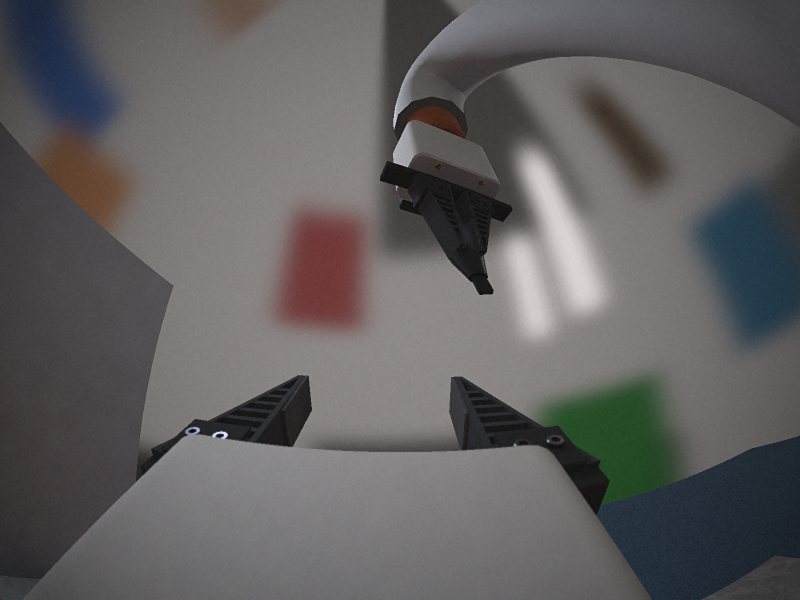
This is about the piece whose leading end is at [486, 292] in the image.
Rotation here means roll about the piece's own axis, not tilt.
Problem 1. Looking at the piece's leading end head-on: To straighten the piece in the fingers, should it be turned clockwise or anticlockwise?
Clockwise

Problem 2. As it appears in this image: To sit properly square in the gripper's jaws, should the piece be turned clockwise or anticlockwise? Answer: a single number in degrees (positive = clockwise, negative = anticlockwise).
+18

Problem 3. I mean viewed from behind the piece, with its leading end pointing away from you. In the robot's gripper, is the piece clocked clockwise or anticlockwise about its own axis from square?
Clockwise
